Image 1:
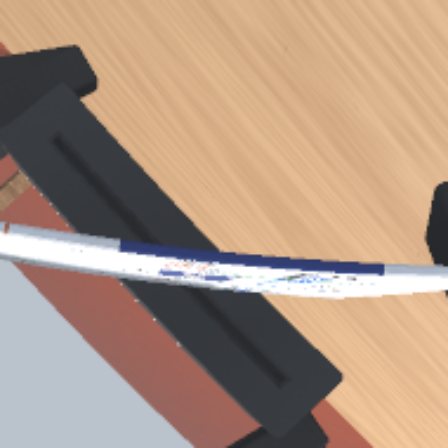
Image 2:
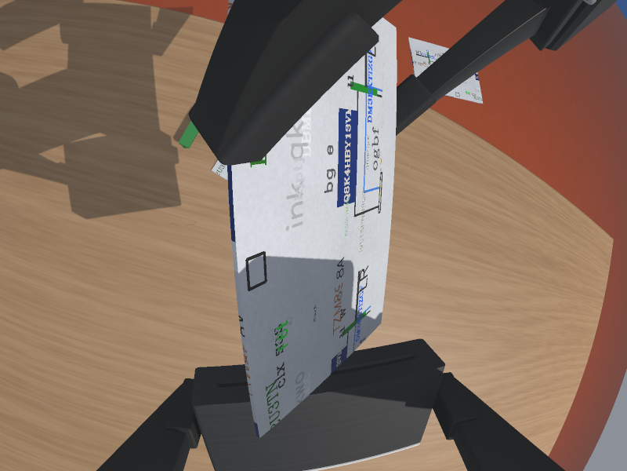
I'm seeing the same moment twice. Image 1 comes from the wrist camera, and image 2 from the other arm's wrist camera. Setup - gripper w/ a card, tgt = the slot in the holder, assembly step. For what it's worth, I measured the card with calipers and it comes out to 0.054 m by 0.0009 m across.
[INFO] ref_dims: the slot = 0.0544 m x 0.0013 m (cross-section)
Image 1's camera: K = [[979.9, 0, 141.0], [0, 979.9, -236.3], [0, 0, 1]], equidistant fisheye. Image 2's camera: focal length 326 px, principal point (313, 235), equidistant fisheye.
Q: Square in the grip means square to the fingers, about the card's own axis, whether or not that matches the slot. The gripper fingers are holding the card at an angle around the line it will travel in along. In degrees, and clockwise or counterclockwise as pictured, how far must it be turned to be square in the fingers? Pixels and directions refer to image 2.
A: 9 degrees, counterclockwise
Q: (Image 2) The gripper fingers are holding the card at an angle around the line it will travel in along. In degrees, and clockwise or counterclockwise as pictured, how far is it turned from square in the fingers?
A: 9 degrees, clockwise
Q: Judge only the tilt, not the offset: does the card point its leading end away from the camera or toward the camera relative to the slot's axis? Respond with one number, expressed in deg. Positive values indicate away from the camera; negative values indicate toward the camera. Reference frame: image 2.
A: 1
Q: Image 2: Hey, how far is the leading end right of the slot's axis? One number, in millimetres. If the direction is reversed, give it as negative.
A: 2.4
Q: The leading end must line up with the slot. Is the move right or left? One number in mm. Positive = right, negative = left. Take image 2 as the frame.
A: -2.4
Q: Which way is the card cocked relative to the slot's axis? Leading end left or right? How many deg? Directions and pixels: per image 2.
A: 0 degrees
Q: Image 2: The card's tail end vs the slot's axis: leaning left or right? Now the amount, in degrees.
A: 0 degrees
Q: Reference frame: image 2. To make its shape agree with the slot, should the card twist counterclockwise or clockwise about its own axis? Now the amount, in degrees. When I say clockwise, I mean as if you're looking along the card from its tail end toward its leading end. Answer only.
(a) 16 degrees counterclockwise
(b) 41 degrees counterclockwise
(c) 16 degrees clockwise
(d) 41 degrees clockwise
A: d
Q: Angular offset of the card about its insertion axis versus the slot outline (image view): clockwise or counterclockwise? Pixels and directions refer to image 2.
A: counterclockwise
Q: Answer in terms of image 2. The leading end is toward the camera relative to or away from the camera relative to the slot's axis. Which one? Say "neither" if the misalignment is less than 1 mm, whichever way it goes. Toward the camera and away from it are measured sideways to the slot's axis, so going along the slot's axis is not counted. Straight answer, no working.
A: Toward
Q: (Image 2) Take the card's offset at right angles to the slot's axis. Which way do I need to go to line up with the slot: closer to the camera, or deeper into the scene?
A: Deeper into the scene.
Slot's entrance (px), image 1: (167, 261)
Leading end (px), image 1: (161, 280)
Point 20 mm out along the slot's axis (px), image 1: (173, 255)
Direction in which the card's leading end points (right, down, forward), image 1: [0.00, 0.52, 0.85]
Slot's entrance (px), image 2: (323, 373)
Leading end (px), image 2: (332, 371)
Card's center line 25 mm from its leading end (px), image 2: (336, 283)
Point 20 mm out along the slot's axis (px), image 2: (325, 308)
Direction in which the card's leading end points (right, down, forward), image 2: [-0.01, 0.95, 0.31]
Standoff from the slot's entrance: 2.8 mm
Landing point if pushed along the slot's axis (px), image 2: (332, 379)
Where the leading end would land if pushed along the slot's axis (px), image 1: (160, 280)
